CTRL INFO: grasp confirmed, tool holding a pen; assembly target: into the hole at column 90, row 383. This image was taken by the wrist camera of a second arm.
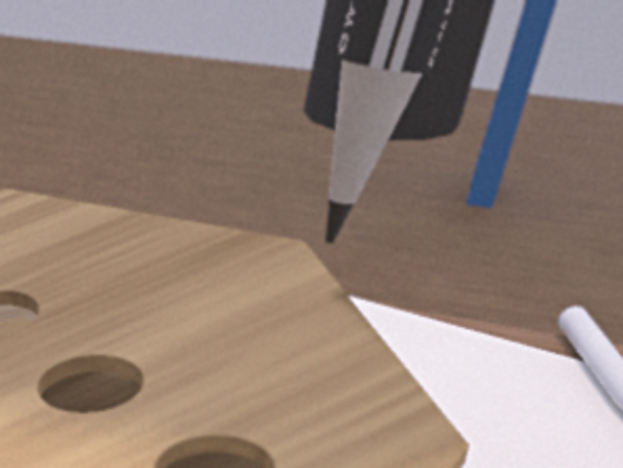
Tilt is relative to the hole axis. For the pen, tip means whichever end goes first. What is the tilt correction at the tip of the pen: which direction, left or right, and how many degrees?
Right, 12.6°

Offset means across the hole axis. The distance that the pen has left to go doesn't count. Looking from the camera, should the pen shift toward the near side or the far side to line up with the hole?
Near side

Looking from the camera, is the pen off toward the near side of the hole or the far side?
Far side

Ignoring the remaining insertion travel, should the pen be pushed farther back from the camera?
No.

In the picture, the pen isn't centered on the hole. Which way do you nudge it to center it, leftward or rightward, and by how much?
Leftward, 29.1 mm

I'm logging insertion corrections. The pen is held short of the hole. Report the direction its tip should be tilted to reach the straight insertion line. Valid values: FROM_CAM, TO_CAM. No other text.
FROM_CAM
